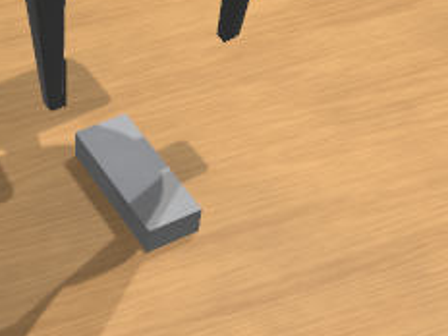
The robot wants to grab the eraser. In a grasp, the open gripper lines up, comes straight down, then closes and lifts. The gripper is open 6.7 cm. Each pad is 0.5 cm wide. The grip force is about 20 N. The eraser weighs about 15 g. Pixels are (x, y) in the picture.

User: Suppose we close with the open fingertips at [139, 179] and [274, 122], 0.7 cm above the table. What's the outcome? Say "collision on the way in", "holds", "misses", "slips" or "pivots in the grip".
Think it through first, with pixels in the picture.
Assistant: Way in: a finger hits the eraser at [143, 173].
Answer: collision on the way in
